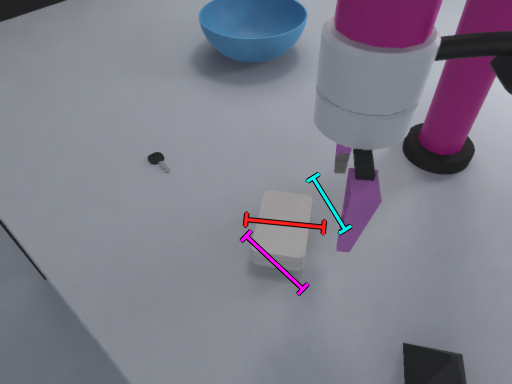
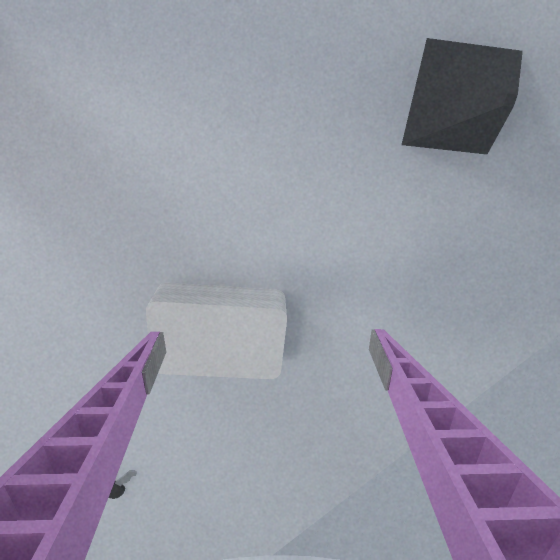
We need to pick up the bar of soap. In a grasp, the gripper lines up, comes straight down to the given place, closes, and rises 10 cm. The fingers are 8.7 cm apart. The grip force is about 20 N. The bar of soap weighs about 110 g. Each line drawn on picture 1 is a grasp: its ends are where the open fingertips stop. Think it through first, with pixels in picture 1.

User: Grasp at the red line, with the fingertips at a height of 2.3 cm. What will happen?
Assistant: Open fingertips: [246, 219] and [323, 227]
Way in: clear.
The fingers overlap it by 0.3 cm from their tips.
Width at the pads: 5.7 cm
Once gripped, the pads press on it head-on.
Weight: about 110 g
Center of mass: [282, 228], 0.0 cm horizontally from the middle of where it's gripped
The pads can hold that.
Answer: It's held firmly, and lifts cleanly.
